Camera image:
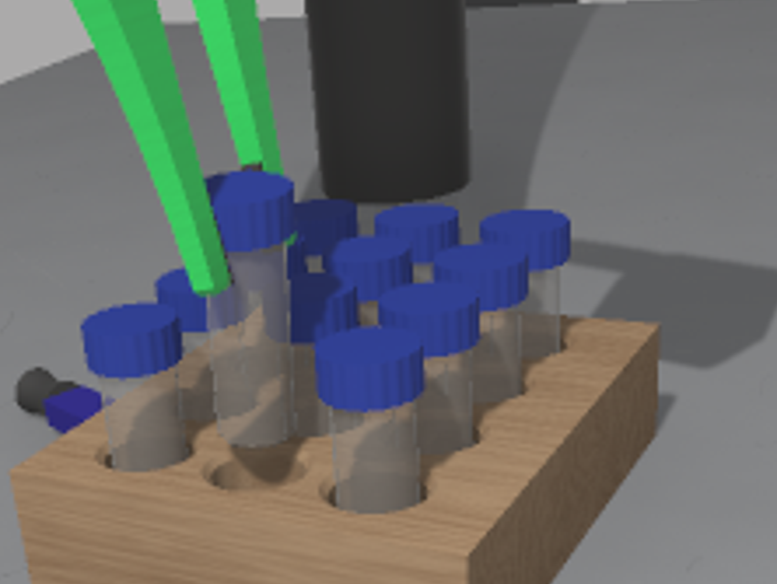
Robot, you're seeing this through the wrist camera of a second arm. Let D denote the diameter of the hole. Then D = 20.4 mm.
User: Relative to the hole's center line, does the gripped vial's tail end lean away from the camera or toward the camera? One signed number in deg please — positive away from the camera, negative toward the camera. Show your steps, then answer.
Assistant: If it were straight, the gripped vial would be seen about 66° from end-on
It's seen about 62° from end-on
Its tail end leans 66 - 62 = 4° toward the camera, so its tip points away from the camera
Answer: -4

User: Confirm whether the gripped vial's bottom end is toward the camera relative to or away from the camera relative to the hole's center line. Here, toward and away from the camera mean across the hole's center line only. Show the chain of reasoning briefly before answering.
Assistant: Tip at (256,431), hole at (257,466)
Gap along the axis ≈ 4.7 mm
Pushed straight in, it lands at (258,451)
Its miss has a component of 14.7 px away from the camera
Scale that way ≈ 1.97 px/mm
Offset = 14.7 / 1.97 = 7.5 mm
Answer: away

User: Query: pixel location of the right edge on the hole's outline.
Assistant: (304,461)

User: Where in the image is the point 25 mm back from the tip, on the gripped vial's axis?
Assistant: (249,325)

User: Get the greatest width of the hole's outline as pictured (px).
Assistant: 95

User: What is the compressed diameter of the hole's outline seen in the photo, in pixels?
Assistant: 41

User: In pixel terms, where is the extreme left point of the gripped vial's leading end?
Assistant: (222,434)

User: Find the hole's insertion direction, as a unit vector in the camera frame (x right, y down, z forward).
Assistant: [0.10, 0.89, 0.44]

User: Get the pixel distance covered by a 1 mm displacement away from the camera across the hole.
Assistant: 2.0

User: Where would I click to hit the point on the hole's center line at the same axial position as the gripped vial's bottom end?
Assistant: (255,446)

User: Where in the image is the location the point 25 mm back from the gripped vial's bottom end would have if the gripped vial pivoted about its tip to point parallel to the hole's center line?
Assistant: (245,322)
